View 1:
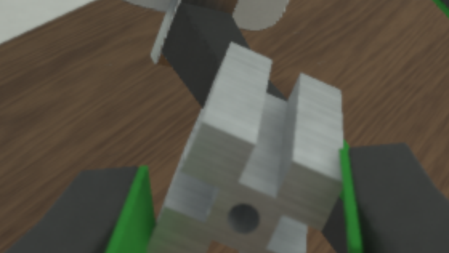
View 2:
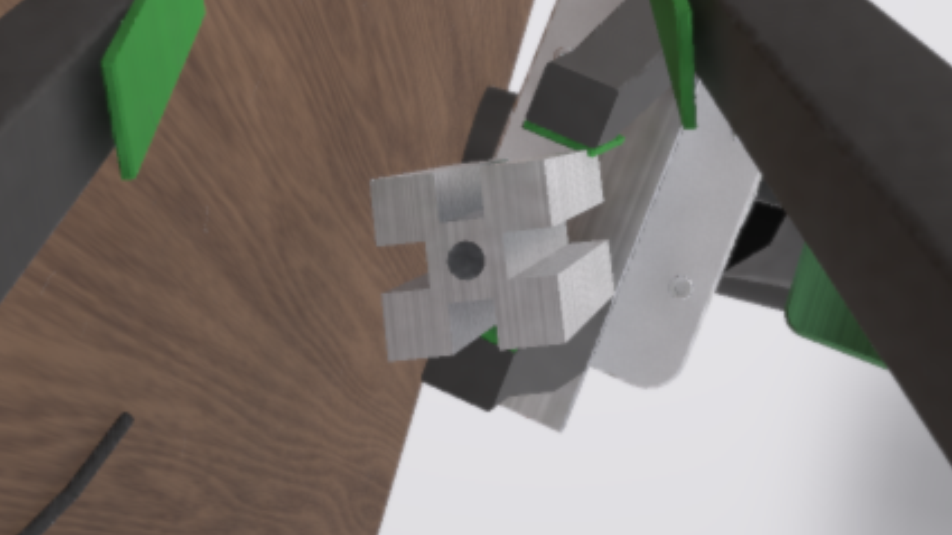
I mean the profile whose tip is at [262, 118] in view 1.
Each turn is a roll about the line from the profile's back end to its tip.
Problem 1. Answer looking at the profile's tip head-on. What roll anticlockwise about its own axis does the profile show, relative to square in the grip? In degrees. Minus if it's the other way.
29
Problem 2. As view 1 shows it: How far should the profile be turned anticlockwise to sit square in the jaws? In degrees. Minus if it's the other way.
29
